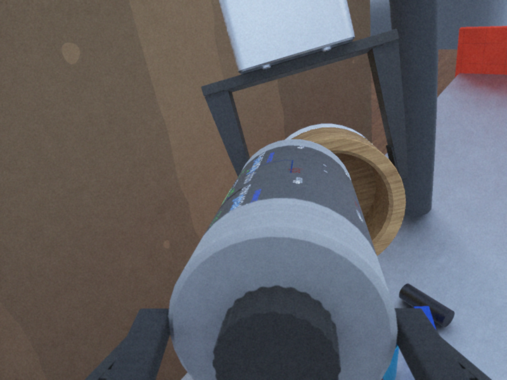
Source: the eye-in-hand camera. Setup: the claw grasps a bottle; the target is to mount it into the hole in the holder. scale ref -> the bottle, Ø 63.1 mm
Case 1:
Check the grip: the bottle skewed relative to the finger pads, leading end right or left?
right
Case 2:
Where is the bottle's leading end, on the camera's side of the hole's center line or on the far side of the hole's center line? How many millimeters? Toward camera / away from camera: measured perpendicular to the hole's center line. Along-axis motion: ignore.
camera's side, 17.3 mm
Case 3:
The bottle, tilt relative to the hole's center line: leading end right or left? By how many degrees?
right, 4°
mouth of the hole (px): (333, 208)
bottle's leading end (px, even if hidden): (293, 195)
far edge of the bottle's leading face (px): (306, 243)
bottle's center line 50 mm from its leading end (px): (290, 231)
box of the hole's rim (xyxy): [278, 154, 389, 257]
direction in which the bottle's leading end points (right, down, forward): [0.12, -0.32, 0.94]
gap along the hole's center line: 12.1 mm
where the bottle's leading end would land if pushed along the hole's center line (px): (293, 189)
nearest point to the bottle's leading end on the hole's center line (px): (336, 215)
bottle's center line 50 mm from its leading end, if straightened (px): (298, 231)
